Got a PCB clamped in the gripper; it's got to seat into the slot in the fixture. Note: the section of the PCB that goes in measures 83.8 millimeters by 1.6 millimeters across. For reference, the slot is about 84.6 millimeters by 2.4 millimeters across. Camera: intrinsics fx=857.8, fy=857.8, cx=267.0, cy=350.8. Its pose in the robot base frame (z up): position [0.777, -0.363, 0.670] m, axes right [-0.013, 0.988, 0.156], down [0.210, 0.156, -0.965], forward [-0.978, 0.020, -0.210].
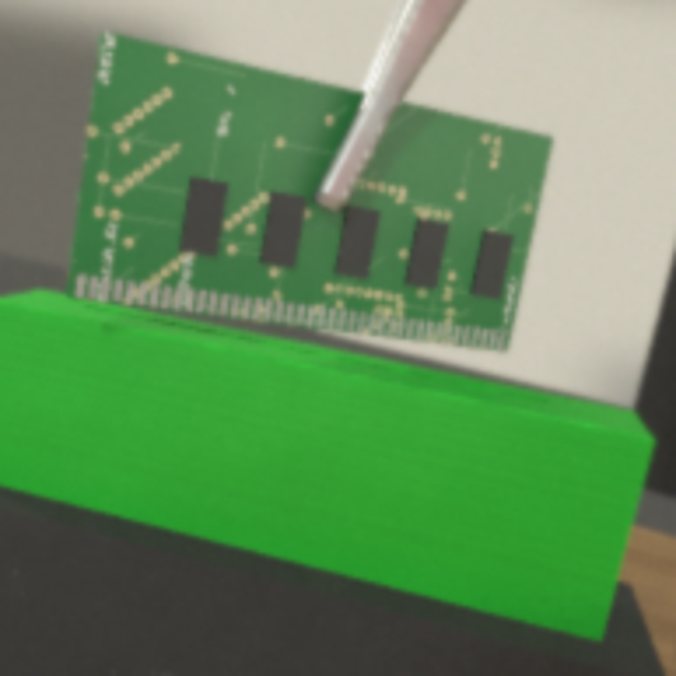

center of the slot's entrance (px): (303, 351)
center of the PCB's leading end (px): (307, 327)
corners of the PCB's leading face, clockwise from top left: (78, 298), (494, 349), (499, 351), (79, 299)
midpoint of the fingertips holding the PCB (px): (323, 207)
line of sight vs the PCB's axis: 83°
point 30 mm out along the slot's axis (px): (333, 180)
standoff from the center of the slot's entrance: 4.3 mm
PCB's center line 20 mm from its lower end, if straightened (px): (326, 213)
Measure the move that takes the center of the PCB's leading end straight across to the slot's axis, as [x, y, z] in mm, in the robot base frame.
[0.1, 0.1, 0.0]
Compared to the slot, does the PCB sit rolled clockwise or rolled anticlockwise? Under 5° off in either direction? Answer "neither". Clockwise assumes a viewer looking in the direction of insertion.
anticlockwise
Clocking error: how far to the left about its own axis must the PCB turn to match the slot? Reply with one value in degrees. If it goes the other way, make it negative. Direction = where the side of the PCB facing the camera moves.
33
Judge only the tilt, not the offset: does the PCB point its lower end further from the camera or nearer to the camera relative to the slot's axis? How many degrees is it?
3° nearer
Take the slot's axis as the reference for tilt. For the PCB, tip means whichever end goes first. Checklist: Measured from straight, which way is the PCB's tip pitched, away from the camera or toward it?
The tip is pitched 3° toward the camera.
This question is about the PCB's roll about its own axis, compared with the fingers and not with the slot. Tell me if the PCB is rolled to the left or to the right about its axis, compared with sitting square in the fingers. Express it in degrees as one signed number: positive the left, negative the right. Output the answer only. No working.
-18
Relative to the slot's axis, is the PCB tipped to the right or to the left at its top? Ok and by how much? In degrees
0°
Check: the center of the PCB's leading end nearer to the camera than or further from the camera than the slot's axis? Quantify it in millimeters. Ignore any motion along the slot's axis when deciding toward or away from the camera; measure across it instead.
Can't tell exactly from this view: somewhere between 3.0 mm nearer and 10.0 mm further. I'd look again from closer, or from another side.
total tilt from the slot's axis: 3°
